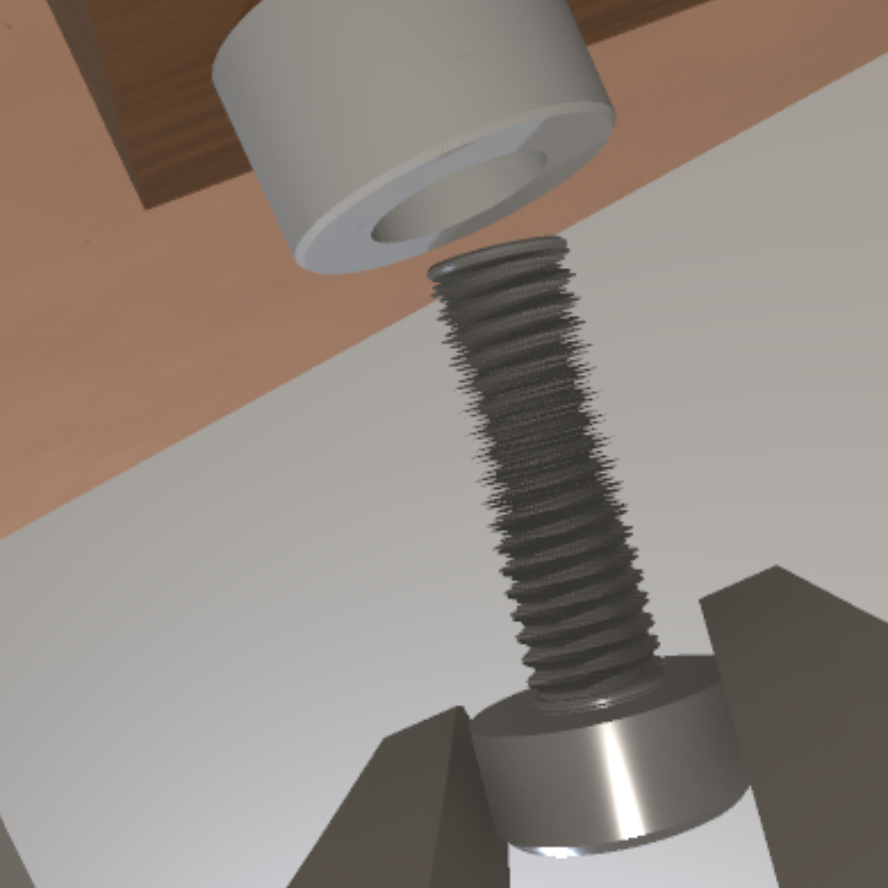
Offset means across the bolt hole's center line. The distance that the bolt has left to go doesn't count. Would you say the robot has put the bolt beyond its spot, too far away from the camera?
Yes
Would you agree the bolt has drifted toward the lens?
No
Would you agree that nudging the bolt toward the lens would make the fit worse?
No
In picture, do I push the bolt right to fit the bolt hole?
No
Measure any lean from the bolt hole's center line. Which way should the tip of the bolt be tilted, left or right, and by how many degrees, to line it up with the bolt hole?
Left, 11 degrees
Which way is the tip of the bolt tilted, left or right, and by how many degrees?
Right, 11 degrees
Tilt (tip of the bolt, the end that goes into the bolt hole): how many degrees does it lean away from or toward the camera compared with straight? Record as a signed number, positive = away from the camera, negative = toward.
-4°
